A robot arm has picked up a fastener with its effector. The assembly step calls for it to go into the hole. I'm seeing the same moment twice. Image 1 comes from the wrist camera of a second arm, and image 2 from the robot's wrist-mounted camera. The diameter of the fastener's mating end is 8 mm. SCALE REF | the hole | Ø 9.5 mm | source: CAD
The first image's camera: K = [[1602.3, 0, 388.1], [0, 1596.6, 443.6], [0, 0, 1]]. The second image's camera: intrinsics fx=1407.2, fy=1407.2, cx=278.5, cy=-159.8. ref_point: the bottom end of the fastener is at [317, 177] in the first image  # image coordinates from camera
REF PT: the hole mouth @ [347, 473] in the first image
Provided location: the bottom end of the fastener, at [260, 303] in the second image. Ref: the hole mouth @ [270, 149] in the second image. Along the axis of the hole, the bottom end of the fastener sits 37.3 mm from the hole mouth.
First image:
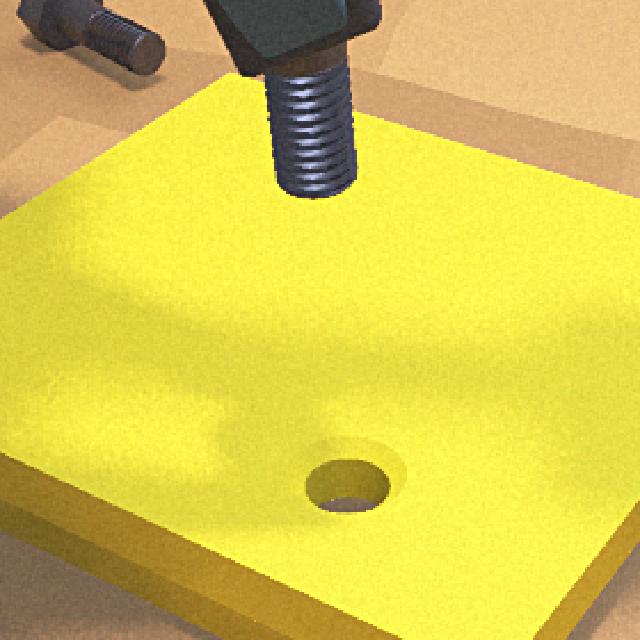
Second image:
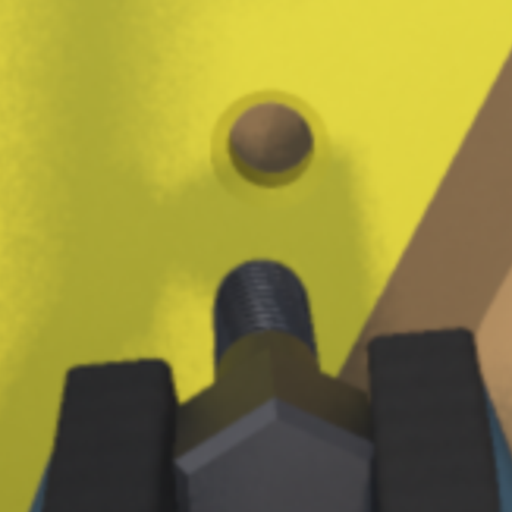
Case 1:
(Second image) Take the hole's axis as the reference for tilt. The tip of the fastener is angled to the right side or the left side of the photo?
It is angled to the left side.

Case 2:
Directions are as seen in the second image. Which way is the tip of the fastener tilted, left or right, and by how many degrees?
Left, 5 degrees
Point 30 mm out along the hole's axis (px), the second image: [258, 242]
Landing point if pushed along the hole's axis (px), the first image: [323, 474]
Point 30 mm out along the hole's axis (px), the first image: [345, 241]

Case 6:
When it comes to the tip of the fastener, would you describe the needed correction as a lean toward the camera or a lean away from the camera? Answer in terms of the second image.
Away

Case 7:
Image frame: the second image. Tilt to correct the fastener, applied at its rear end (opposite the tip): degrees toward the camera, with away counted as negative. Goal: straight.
3°
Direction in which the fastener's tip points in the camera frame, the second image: [-0.05, -0.10, 0.99]

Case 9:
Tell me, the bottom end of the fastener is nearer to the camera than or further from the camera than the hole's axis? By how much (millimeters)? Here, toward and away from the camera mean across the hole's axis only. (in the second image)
2 mm further

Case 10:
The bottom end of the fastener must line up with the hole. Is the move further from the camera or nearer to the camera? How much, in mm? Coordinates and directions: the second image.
2 mm nearer
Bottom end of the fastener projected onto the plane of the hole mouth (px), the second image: [274, 173]

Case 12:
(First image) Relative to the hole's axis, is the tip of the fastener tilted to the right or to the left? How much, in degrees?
4 degrees right

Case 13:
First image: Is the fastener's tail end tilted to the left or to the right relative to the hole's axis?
Left

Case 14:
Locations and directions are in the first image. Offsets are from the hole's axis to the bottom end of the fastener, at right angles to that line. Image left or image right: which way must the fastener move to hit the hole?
Image right

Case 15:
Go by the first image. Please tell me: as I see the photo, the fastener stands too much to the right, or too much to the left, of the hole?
Too much to the left
